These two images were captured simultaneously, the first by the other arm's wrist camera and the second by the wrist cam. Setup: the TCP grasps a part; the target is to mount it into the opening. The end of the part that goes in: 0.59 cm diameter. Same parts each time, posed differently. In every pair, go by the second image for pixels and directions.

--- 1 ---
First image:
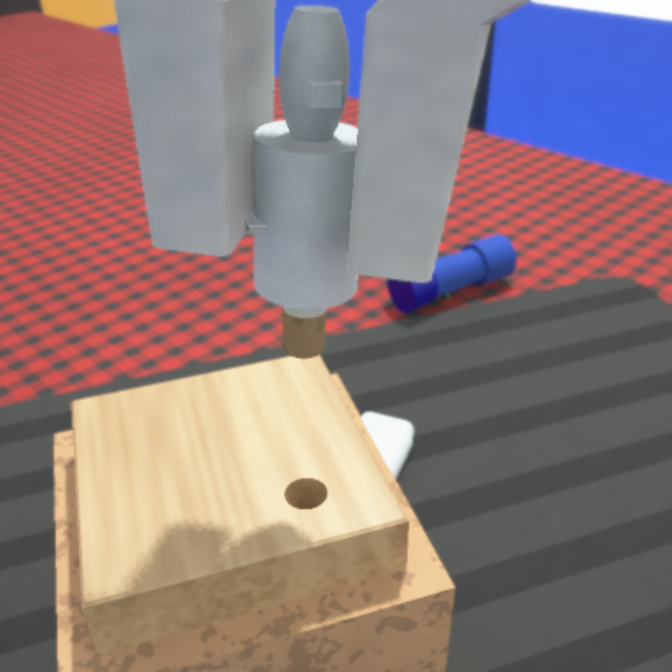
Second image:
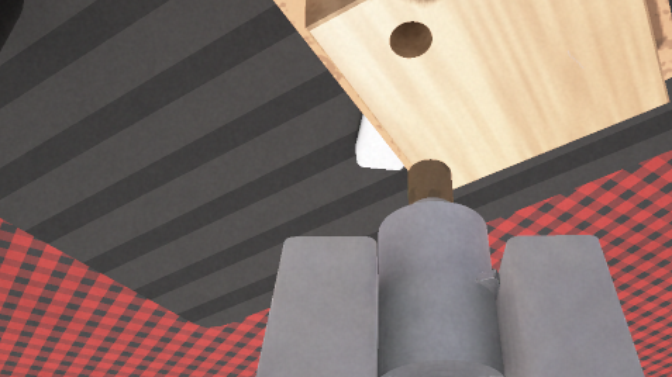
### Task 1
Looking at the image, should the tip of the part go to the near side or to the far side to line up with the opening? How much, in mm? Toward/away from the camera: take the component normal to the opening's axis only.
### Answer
near side, 4.2 mm

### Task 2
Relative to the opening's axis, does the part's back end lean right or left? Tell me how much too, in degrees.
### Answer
left, 5 degrees

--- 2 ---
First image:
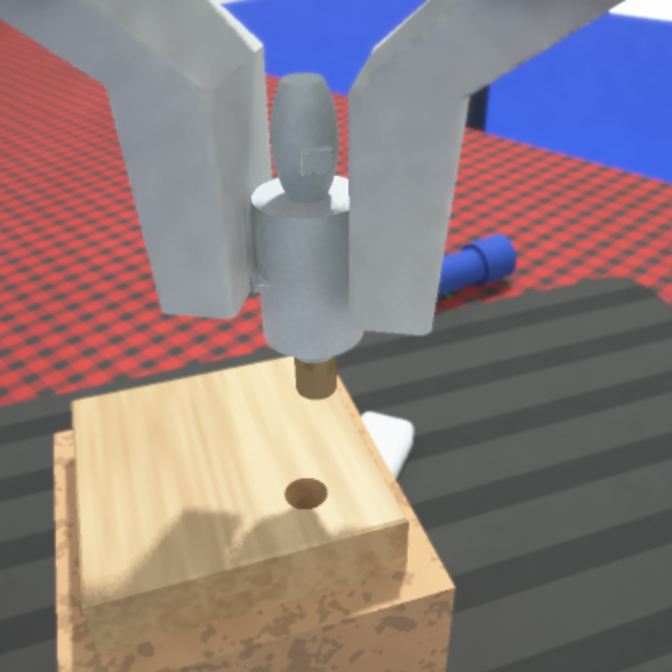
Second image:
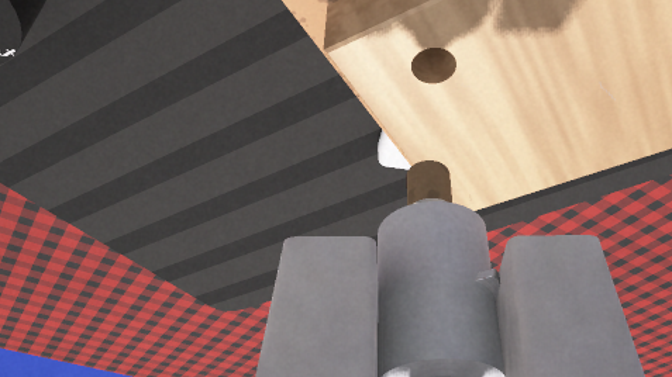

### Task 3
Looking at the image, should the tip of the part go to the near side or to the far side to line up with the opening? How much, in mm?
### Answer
near side, 3.9 mm

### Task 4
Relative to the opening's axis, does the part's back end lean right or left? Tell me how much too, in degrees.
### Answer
0 degrees

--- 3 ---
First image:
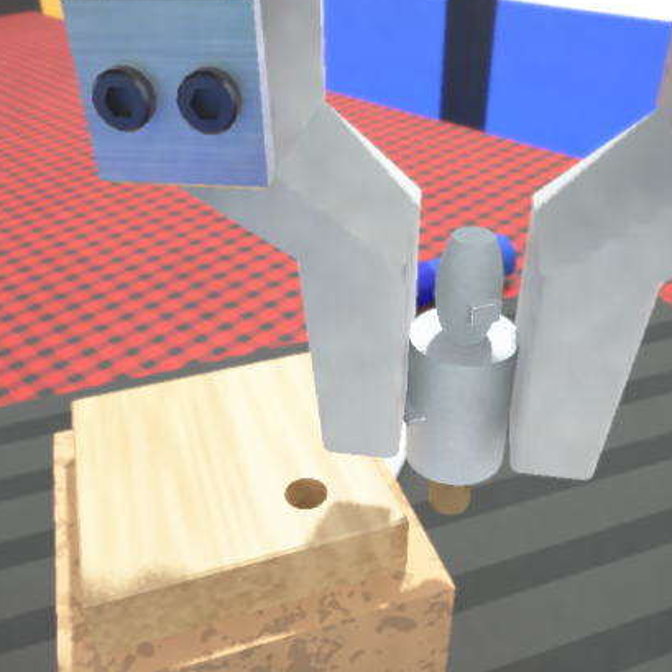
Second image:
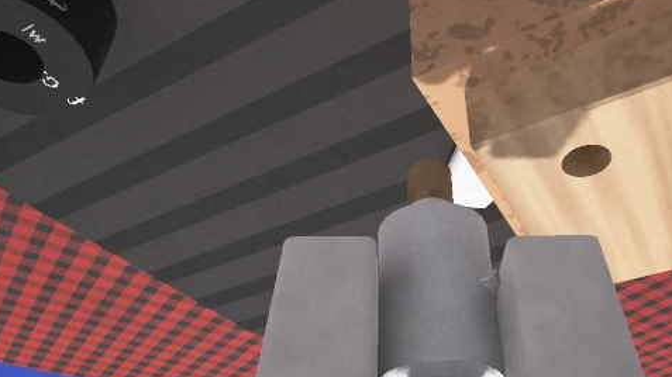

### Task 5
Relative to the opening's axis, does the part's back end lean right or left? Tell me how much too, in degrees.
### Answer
0 degrees

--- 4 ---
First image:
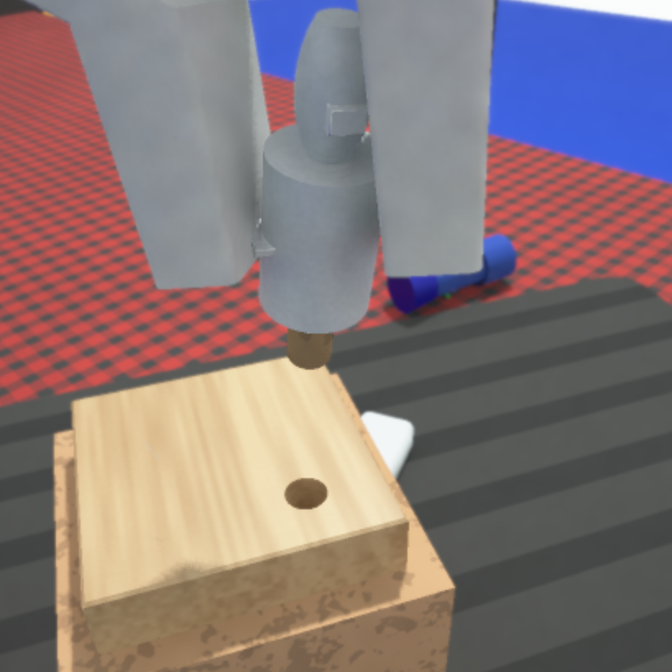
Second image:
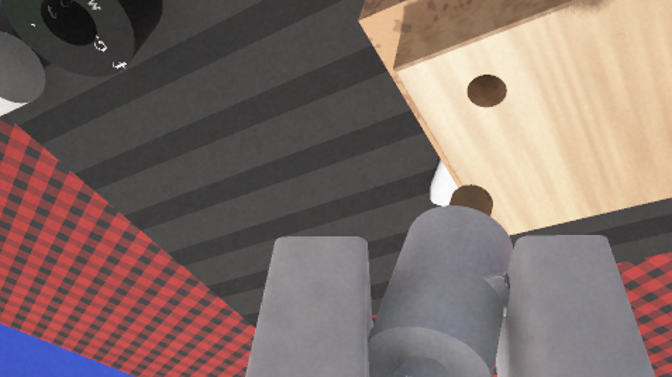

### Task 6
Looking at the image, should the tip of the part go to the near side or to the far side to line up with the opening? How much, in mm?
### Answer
far side, 0.3 mm

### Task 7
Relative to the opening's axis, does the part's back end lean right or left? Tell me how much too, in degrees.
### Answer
left, 8 degrees

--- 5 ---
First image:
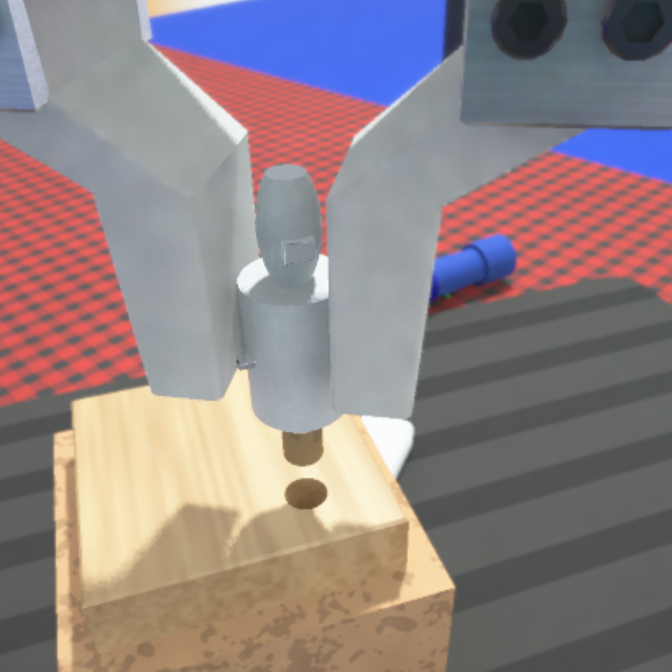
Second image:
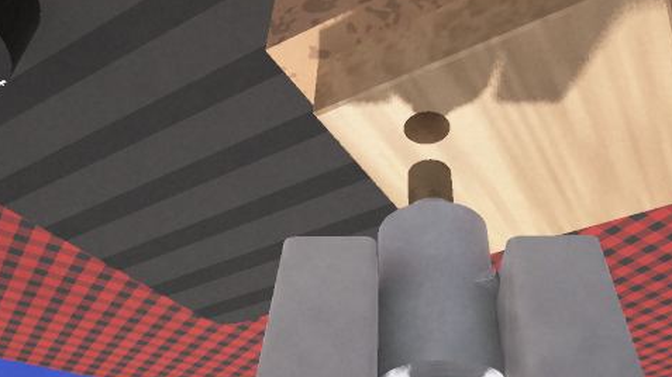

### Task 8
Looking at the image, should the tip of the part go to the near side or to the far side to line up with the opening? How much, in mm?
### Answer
0.0 mm

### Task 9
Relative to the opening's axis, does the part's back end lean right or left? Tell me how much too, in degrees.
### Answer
0 degrees
